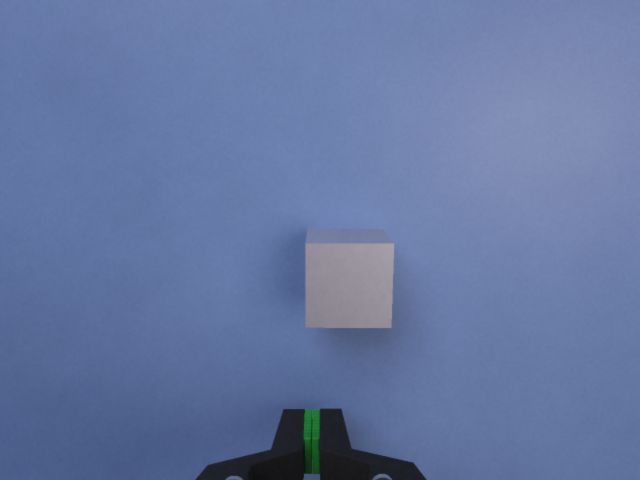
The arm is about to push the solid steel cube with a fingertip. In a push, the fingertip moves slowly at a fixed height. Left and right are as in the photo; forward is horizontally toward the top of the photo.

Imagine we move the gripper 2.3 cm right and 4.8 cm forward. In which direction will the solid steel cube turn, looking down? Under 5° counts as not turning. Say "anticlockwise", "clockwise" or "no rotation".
anticlockwise

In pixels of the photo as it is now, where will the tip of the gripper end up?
[386, 287]

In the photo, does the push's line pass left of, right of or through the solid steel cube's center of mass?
Right of it
